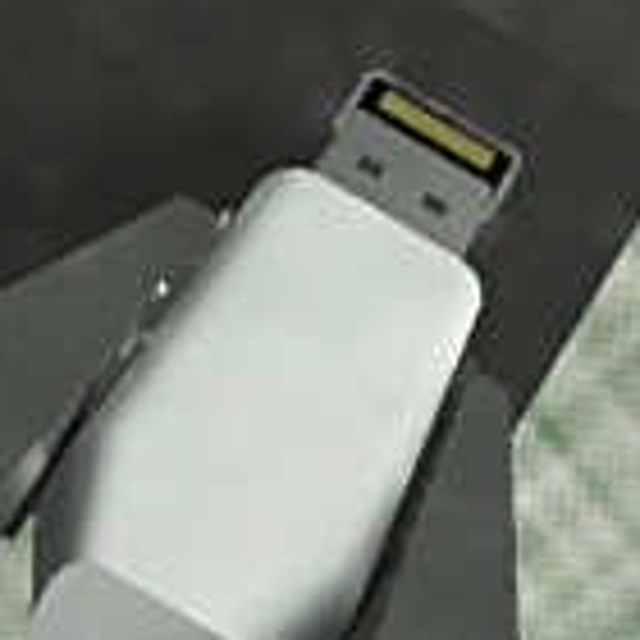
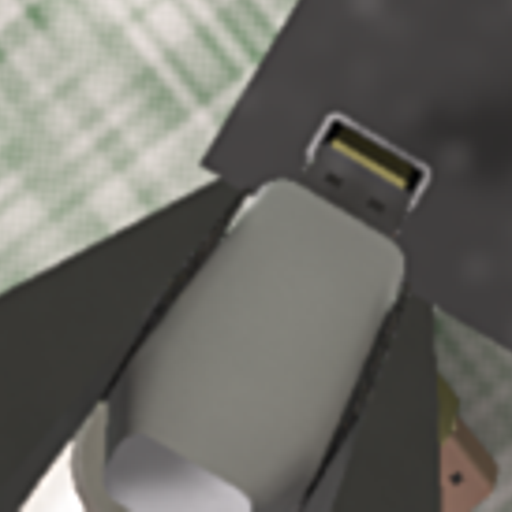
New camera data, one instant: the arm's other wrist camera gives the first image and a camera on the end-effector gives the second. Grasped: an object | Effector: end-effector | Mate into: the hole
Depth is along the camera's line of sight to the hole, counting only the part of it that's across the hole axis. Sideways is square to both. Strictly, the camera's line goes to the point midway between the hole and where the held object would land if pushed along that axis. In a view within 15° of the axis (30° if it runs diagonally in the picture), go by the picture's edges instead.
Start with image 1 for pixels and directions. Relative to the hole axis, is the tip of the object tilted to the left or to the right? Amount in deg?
0°

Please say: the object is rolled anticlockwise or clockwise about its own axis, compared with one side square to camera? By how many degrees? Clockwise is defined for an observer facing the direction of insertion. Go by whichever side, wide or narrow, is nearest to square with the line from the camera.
2° clockwise
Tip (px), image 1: (409, 171)
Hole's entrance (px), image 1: (428, 145)
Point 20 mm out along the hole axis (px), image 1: (343, 296)
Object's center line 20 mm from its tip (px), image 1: (318, 337)
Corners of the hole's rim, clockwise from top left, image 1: (374, 73), (517, 158), (482, 217), (339, 132)
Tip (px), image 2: (359, 184)
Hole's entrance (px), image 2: (369, 163)
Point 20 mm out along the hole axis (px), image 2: (311, 263)
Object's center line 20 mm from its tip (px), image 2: (296, 291)
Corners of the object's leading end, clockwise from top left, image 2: (324, 139), (415, 194), (395, 228), (303, 173)
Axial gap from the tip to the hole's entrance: 4.4 mm
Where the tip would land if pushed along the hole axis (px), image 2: (370, 164)
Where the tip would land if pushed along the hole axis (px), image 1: (426, 142)

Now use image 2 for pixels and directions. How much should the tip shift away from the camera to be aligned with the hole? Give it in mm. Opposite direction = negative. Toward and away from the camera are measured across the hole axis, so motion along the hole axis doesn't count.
-0.1
